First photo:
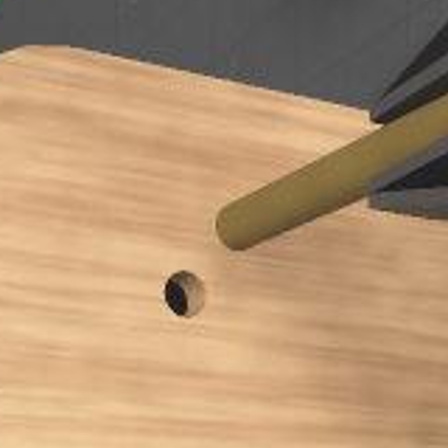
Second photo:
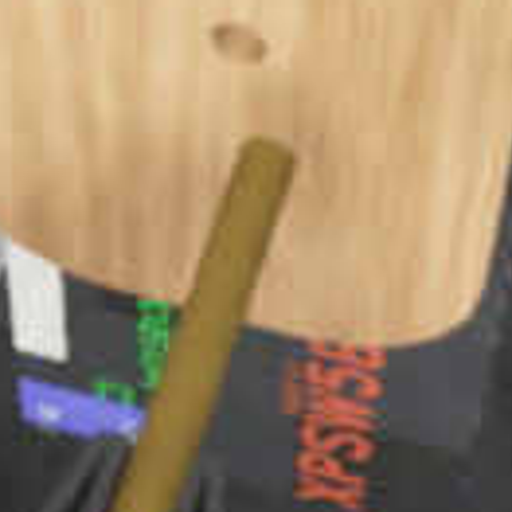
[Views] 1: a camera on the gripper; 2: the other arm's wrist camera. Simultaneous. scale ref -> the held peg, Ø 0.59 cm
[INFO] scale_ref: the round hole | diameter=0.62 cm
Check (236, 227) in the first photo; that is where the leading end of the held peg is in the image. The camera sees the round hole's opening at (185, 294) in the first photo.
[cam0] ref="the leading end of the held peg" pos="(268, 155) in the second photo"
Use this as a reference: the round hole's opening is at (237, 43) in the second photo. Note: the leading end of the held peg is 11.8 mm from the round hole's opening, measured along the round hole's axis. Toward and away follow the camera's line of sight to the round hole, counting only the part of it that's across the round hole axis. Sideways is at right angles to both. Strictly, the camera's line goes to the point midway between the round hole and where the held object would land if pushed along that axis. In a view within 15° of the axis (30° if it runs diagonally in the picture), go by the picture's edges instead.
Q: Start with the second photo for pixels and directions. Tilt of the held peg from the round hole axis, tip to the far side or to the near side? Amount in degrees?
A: 0 deg
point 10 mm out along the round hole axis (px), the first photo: (218, 281)
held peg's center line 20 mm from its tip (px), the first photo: (316, 190)
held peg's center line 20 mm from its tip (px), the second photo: (210, 321)
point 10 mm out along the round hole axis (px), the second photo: (210, 117)
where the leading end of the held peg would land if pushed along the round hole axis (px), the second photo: (299, 66)
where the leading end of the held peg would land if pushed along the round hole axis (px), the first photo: (196, 246)
